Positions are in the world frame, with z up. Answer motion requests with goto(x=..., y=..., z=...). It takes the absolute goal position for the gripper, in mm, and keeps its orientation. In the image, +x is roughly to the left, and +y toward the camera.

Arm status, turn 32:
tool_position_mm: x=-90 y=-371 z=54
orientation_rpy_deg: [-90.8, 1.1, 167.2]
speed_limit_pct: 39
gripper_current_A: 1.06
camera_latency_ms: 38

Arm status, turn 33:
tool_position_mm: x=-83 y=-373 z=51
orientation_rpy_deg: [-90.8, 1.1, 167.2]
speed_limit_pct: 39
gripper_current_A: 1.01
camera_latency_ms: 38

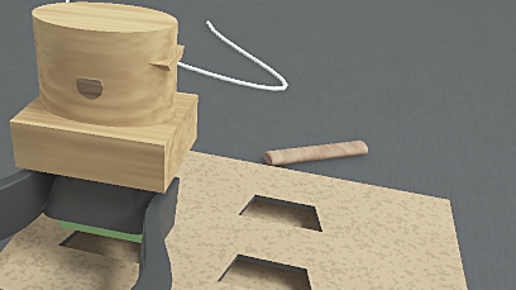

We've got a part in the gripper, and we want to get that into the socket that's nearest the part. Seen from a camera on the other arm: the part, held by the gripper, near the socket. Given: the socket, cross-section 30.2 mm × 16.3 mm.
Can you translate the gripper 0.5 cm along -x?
goto(x=-88, y=-373, z=51)
